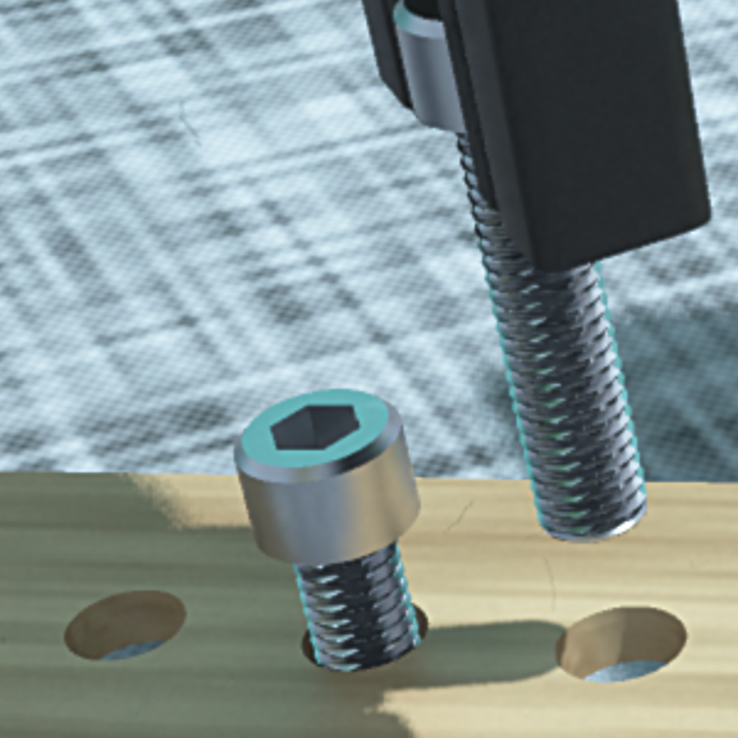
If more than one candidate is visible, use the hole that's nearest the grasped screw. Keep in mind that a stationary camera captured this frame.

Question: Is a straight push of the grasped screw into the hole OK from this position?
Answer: Yes. It's lined up and straight, so guide it straight in.

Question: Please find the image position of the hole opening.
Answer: [620, 643]

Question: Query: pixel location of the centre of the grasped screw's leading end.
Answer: [594, 515]

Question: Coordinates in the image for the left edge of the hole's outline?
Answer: [554, 656]

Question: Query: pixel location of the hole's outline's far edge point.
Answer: [613, 608]

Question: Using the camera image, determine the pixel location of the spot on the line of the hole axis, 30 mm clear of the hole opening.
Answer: [516, 147]

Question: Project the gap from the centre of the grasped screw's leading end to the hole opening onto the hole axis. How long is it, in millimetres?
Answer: 8 mm

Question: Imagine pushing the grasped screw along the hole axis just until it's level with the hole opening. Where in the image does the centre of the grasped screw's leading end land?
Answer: [620, 642]

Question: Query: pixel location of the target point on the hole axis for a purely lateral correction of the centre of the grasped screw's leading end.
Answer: [593, 516]

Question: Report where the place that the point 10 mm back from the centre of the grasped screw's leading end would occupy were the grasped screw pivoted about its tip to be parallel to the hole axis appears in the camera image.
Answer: [559, 351]

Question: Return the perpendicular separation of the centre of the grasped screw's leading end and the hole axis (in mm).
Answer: 0
